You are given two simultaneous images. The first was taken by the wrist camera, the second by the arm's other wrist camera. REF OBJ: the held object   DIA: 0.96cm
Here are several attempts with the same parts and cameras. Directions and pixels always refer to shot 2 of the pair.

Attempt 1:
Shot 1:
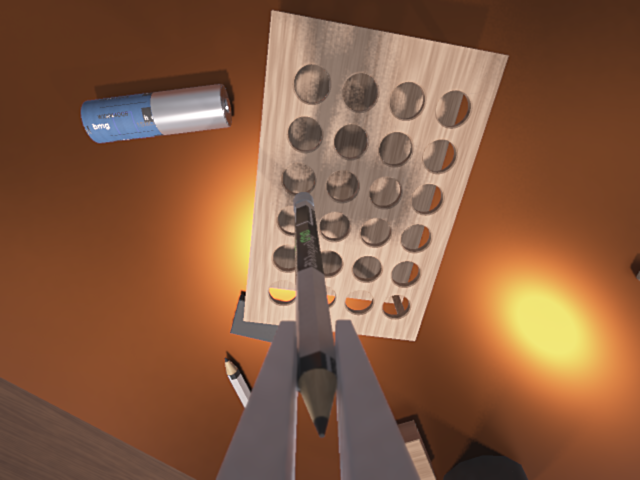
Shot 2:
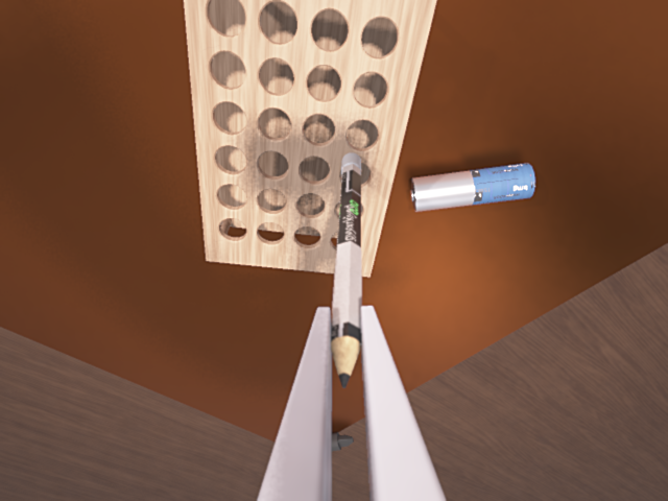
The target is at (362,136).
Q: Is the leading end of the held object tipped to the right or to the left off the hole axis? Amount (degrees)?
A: 3 deg right
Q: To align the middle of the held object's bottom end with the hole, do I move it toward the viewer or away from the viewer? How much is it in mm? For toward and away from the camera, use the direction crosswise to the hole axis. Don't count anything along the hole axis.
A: 10.9 mm toward
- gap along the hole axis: 2.4 mm

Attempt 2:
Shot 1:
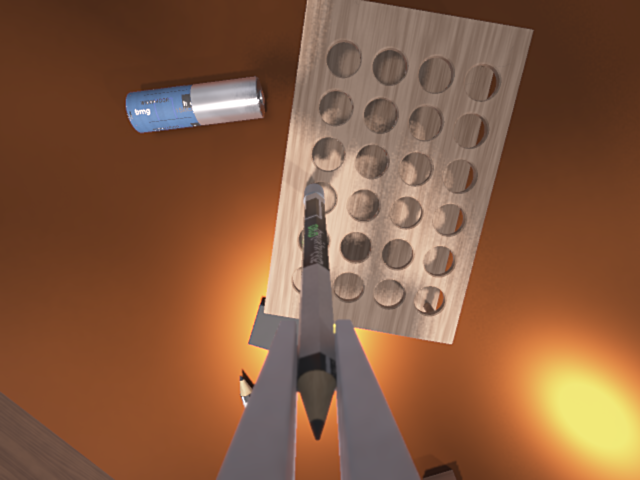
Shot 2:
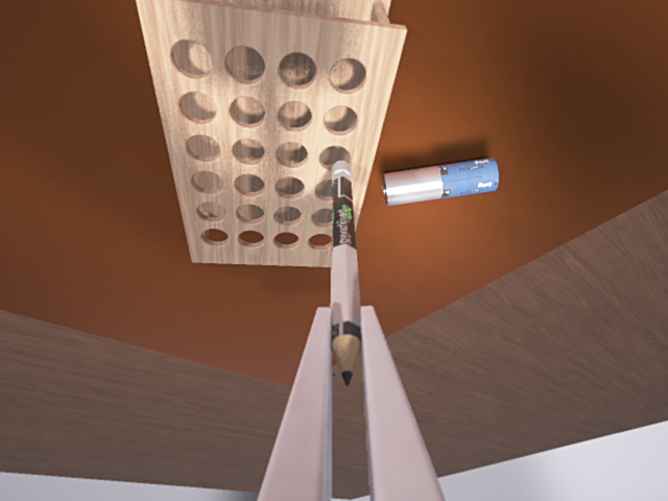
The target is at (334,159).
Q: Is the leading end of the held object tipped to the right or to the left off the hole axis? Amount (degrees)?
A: 2 deg right
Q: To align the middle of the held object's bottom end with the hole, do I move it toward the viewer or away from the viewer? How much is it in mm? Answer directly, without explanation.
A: 3.3 mm toward
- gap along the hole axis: 3.8 mm

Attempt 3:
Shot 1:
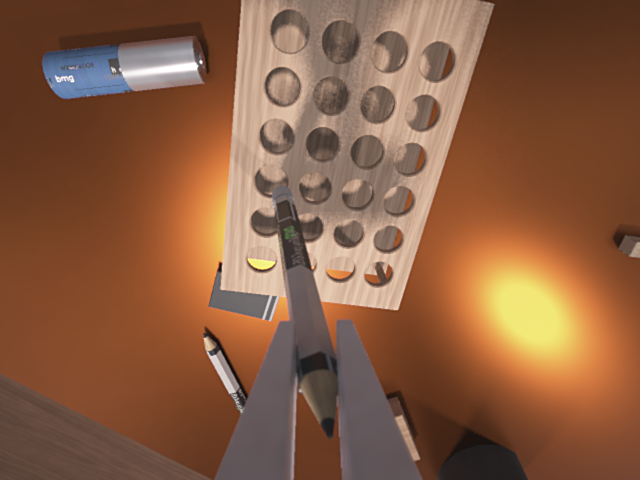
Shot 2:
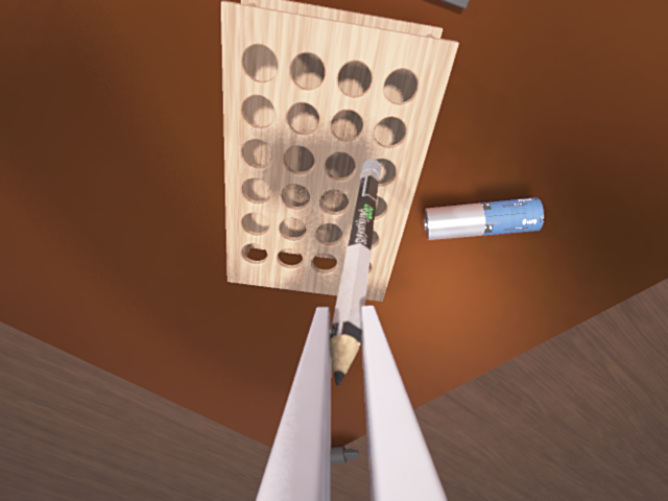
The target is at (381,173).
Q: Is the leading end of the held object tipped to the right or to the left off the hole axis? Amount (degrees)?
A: 6 deg right
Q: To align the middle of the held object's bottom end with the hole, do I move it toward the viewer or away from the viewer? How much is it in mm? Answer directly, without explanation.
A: 5.9 mm away
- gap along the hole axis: 3.9 mm

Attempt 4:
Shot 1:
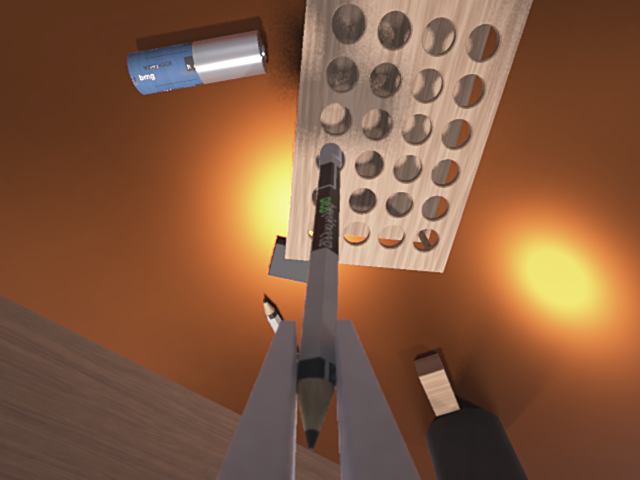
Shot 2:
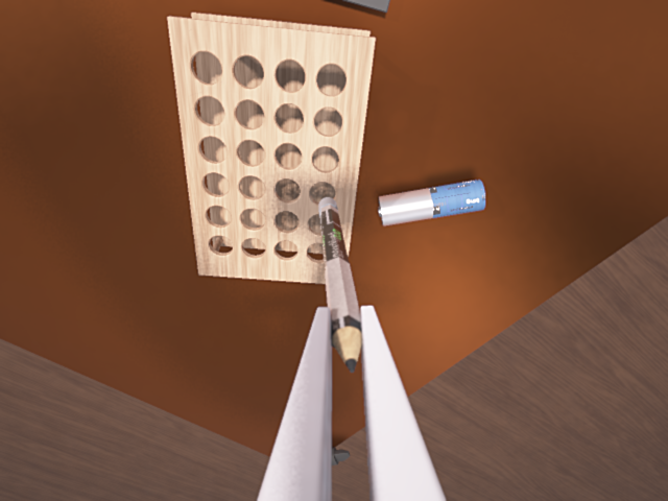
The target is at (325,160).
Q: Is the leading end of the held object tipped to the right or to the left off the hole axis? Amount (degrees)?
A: 3 deg left
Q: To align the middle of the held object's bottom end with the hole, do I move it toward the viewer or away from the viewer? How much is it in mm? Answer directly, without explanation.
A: 13.6 mm toward
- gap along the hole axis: 30.5 mm
